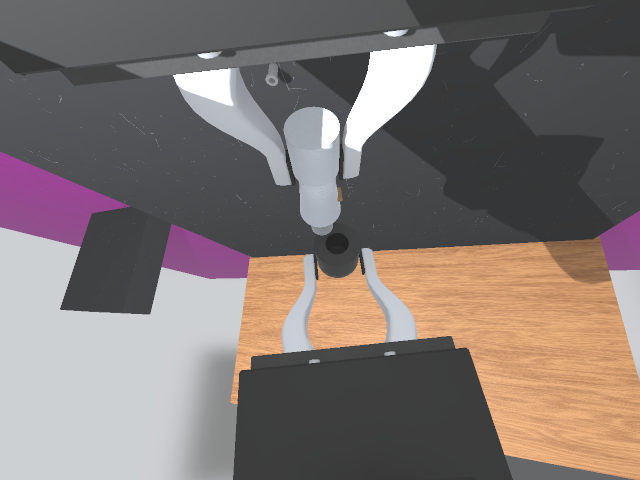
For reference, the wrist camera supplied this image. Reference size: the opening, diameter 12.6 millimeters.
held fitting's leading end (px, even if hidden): (322, 225)
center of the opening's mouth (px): (337, 243)
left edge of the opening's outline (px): (325, 244)
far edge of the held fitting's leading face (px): (321, 216)
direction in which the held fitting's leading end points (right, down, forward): [0.05, 0.38, 0.92]
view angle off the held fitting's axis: 26°
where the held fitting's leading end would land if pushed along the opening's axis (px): (322, 227)

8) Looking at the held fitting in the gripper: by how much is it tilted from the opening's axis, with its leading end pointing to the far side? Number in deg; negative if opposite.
+1

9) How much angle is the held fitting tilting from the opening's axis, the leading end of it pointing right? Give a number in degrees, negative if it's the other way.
-1

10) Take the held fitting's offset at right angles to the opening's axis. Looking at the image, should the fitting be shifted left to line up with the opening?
No

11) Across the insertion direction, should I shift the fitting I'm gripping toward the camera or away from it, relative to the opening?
I should shift it toward the camera.
